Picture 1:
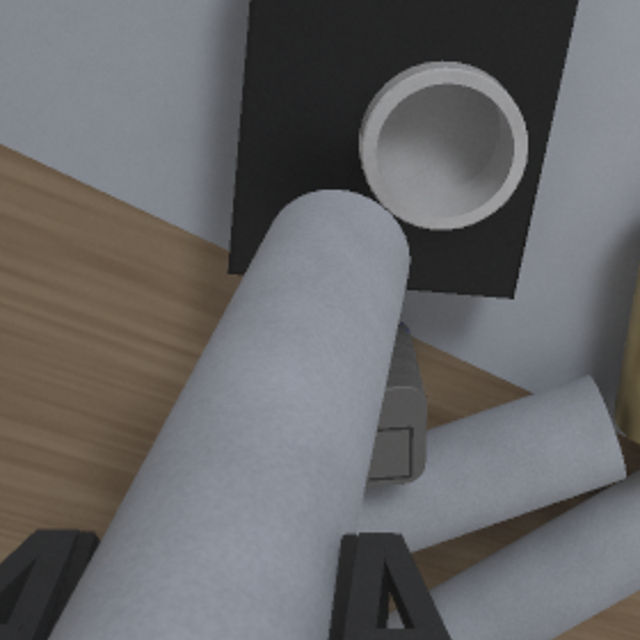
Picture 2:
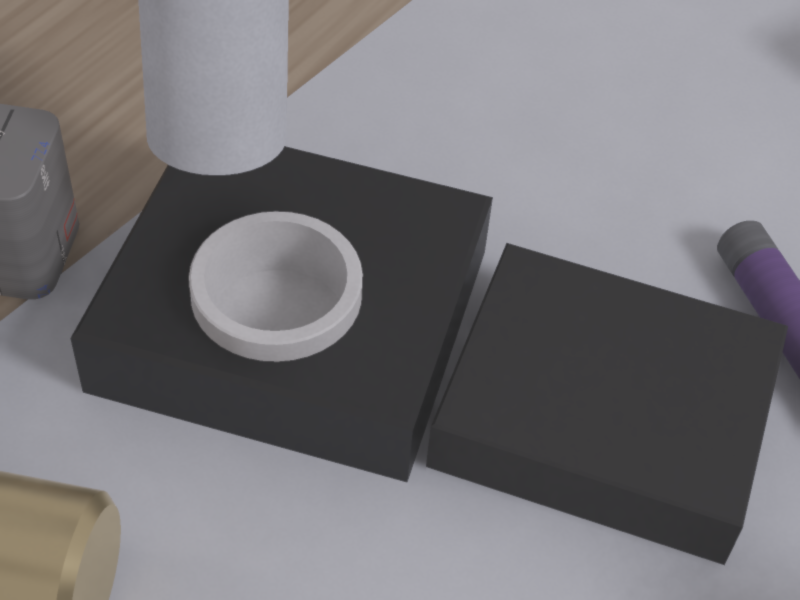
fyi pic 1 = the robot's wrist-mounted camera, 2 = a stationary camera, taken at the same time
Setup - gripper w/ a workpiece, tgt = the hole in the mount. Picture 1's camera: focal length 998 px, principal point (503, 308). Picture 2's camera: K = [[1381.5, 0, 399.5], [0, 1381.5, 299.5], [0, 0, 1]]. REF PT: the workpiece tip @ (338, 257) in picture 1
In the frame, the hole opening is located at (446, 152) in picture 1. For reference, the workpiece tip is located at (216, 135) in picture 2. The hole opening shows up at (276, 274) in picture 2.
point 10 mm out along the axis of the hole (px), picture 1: (453, 169)
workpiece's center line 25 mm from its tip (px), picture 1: (315, 319)
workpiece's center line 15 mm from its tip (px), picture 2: (215, 68)
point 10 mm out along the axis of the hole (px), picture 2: (274, 240)
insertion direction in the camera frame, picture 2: [-0.05, 0.62, 0.78]
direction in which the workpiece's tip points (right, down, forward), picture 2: [-0.07, 0.77, 0.64]
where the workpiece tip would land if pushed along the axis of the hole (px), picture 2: (220, 181)
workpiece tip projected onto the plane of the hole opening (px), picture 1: (334, 230)

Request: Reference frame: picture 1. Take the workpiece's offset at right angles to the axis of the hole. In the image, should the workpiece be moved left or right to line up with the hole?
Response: Right

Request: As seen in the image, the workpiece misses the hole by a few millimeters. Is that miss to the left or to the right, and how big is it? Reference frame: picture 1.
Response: To the left, 25 mm

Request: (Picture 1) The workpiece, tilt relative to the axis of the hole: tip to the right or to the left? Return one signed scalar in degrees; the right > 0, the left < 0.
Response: 11.3

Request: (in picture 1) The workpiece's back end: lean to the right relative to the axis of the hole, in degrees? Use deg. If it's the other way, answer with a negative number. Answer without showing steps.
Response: -11.3

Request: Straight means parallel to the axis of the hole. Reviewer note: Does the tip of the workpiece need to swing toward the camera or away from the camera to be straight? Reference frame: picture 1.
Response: The tip needs to swing 2.4° toward the camera.

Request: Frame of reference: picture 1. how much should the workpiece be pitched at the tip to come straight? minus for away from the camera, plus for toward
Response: +2.4°

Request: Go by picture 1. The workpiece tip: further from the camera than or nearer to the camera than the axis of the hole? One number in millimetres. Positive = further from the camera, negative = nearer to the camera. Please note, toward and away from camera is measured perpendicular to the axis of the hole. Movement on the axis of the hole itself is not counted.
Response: 10

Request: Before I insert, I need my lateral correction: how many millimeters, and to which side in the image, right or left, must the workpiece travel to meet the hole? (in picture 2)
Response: 10 mm, right

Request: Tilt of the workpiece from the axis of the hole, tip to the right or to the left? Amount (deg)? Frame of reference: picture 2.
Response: 2.3° left

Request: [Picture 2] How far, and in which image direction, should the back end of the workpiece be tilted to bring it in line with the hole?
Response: 2.3° to the left
